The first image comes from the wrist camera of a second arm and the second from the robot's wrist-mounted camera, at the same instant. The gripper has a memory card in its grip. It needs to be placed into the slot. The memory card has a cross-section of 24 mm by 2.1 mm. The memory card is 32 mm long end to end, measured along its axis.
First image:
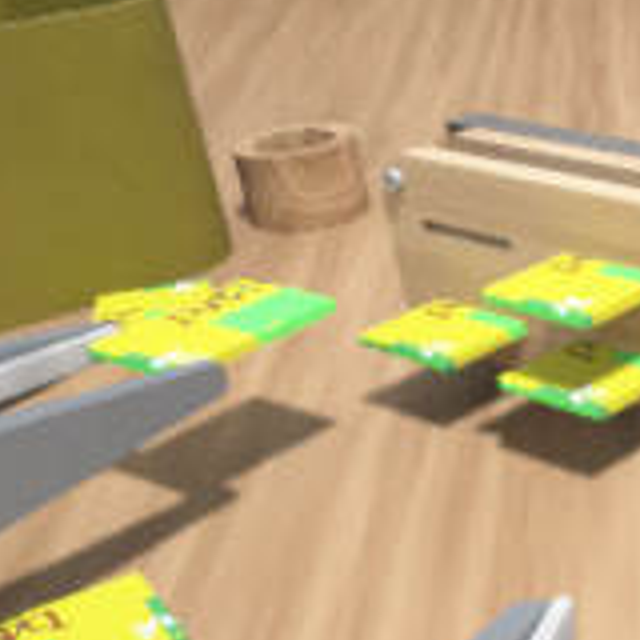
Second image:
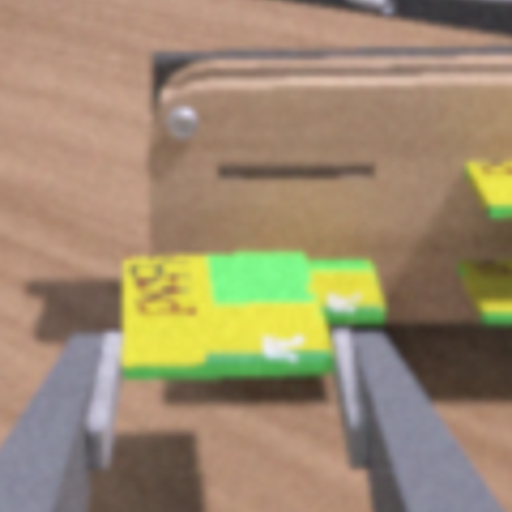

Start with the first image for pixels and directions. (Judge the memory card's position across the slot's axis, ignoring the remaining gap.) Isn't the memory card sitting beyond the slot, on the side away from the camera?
Yes

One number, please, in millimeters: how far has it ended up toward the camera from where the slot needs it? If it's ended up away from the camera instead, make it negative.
-12.8 mm

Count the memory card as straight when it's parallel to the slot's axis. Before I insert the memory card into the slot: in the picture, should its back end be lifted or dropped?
Lifted

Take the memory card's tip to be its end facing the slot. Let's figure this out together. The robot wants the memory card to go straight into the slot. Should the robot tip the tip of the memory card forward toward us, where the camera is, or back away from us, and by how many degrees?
Forward toward us, 3 degrees.
